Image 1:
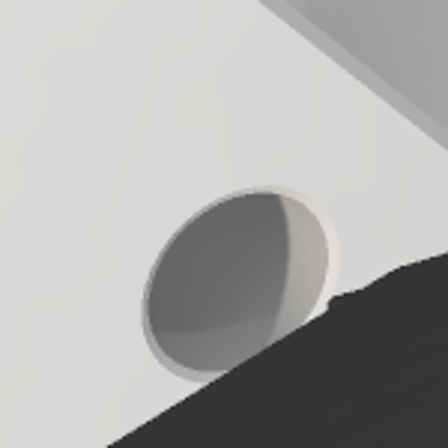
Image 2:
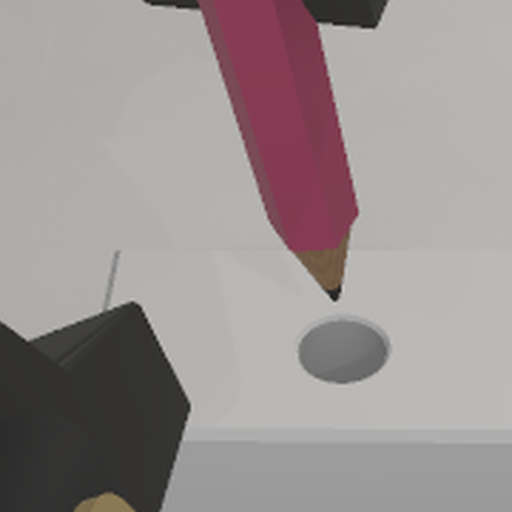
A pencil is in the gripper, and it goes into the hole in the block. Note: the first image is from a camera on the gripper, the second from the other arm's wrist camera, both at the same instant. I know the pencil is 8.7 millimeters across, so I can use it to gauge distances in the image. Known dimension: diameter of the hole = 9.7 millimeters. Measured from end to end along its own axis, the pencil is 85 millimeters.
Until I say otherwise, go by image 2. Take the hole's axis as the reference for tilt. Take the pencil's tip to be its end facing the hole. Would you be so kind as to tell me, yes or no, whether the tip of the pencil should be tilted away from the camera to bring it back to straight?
No
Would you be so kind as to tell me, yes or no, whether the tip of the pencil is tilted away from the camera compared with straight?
Yes
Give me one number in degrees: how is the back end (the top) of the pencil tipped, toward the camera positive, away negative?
+15.0°
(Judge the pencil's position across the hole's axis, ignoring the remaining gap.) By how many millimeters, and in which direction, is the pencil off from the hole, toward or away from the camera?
1.6 mm toward the camera
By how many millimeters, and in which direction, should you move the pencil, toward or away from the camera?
1.6 mm away from the camera
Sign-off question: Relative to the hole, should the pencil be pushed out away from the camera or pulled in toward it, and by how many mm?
Out away from the camera, 1.6 mm
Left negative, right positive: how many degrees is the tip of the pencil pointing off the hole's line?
7.4°
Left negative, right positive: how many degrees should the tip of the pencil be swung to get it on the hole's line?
-7.4°
